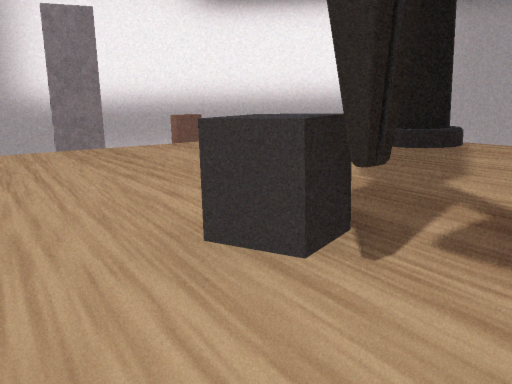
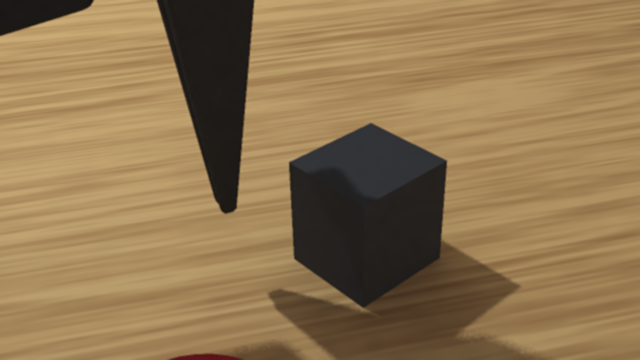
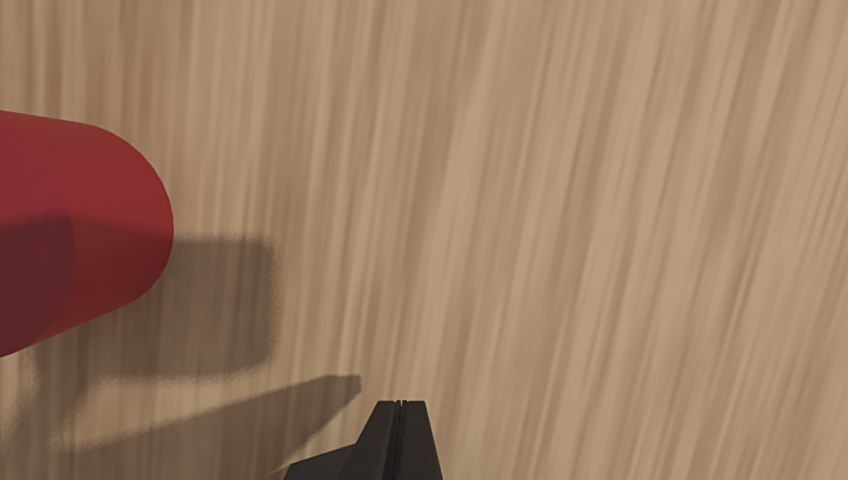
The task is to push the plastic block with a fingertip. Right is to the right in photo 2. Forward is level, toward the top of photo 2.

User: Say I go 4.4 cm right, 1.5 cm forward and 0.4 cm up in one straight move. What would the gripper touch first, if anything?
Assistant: The plastic block
